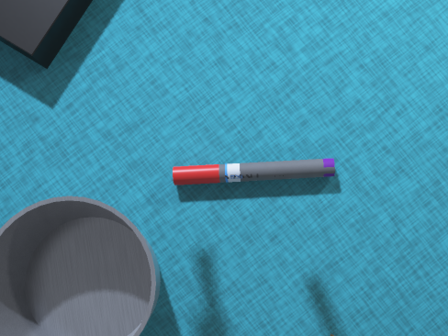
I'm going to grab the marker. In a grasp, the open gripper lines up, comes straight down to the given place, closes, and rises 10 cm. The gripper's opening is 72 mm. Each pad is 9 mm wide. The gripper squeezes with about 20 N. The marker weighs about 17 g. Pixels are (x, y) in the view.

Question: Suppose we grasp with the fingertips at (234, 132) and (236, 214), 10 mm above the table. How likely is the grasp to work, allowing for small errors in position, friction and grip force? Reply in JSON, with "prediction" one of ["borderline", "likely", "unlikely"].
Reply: {"prediction": "borderline"}
